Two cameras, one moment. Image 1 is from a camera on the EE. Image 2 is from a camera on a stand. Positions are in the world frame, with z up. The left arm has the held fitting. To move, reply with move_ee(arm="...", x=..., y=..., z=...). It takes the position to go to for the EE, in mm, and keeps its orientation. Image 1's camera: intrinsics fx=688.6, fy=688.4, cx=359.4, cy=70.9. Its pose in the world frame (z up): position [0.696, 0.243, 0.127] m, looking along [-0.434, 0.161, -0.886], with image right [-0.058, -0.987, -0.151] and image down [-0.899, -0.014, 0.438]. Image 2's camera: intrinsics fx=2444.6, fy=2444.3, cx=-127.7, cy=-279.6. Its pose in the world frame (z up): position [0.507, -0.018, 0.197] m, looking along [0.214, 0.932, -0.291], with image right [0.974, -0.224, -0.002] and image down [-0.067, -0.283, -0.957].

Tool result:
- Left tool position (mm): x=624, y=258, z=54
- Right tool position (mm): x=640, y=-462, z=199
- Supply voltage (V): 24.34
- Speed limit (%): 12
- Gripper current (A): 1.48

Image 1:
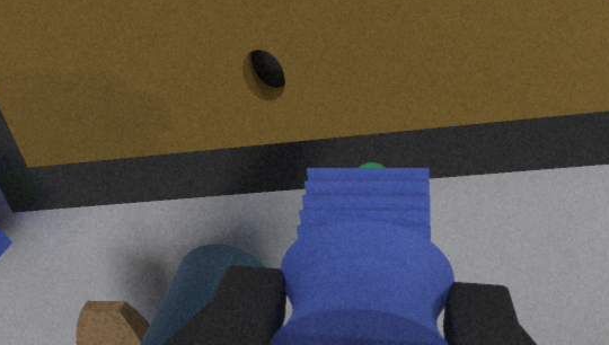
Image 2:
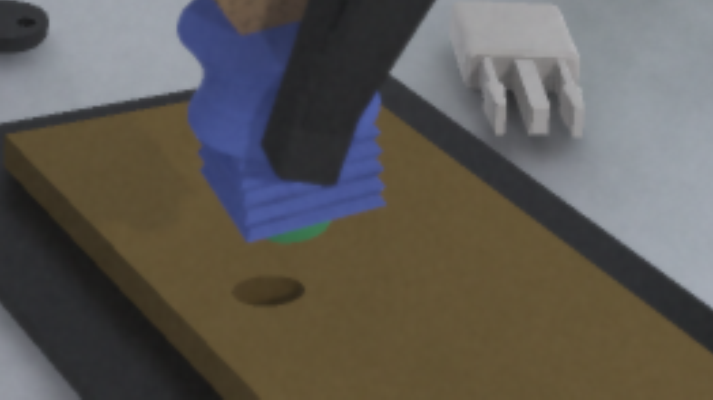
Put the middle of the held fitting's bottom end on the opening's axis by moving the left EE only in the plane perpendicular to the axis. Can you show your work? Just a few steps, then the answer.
Now at x=624, y=258, z=54
Move by x=7, y=25, z=0
x: 624 + 7 = 631
y: 258 + 25 = 283
z: 54 + 0 = 54
Answer: move_ee(arm="left", x=631, y=283, z=54)

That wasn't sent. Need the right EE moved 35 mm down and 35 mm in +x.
move_ee(arm="right", x=675, y=-462, z=164)
